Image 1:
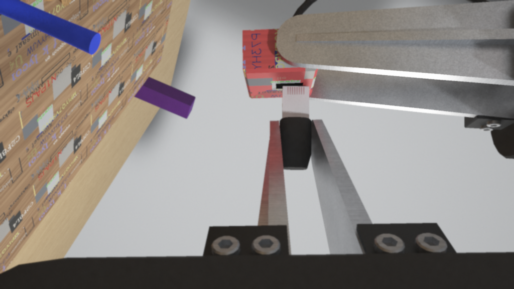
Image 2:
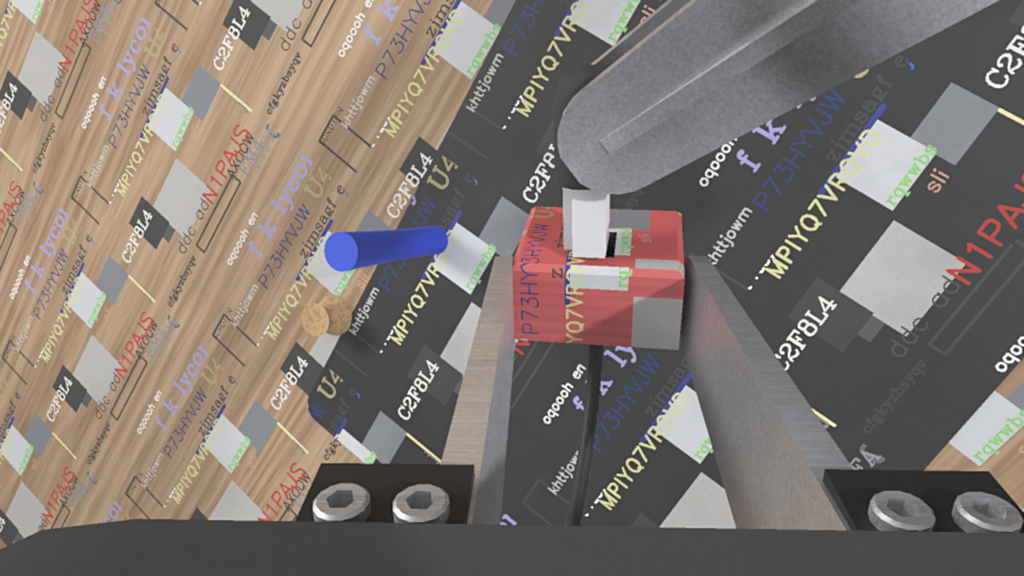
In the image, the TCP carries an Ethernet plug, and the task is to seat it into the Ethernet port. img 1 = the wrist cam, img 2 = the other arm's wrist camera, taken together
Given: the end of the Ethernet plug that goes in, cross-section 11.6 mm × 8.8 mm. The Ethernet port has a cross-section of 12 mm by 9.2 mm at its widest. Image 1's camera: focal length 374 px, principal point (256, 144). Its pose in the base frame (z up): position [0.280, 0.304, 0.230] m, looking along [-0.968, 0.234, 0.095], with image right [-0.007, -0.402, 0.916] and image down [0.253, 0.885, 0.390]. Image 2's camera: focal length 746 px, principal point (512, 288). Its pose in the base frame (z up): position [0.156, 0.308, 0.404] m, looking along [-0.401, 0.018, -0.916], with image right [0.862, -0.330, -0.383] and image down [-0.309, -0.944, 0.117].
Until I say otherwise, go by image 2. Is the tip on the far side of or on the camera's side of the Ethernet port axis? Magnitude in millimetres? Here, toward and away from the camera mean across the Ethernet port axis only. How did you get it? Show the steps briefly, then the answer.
Image 2: tip at (591, 246), Ethernet port at (599, 243)
Image 1: tip at (295, 88), Ethernet port at (289, 85)
Let g be the gap along the axis, d the offset away from image 2's camera, and s the offset to the right in image 2
s ≈ -1.7 mm
In image 2 it looks -0.6 mm out along the axis: 0.89 g + 0.46 d = -0.6
In image 1 it looks 2.7 mm across the axis (right is positive): -1.0 d - 0.03 s = 2.7
Solving: g = 0.7 mm, d = -2.6 mm
Answer: camera's side, 2.6 mm

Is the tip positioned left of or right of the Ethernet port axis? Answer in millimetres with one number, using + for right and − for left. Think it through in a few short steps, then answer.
Tip at (591, 246), Ethernet port at (599, 243)
Gap along the axis ≈ 0.7 mm
Pushed straight in, it lands at (591, 249)
Its miss has a component of 7.8 px left
Scale that way ≈ 4.74 px/mm
Offset = 7.8 / 4.74 = 1.6 mm
Answer: -1.6

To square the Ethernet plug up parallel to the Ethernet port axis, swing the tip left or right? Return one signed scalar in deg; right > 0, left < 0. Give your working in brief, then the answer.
Tip at (591, 246)
30 mm back along its center line: (591, 104)
If it were straight, that would be at (593, 106)
The difference has a component of 2.1 px left
At about 5.27 px/mm, that's 2.1 / 5.27 = 0.4 mm
Its rear end leans asin(0.4 / 30) = 1° that way, so its tip points right
Answer: -1

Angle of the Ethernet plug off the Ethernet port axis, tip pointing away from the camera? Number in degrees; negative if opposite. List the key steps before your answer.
If it were straight, the Ethernet plug would be seen about 63° from end-on
It's seen about 65° from end-on
Its rear end leans 65 - 63 = 2° away from the camera, so its tip points towards the camera
Answer: -2
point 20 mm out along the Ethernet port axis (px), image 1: (290, 129)
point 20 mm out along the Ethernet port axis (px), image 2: (601, 154)
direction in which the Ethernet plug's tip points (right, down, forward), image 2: [0.05, 0.88, 0.47]
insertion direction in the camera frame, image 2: [0.04, 0.86, 0.51]
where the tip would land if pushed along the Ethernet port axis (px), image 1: (295, 86)

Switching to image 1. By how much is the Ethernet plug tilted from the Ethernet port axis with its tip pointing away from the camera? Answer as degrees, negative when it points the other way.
-1

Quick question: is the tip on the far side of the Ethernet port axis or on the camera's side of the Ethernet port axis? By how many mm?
far side, 1.6 mm
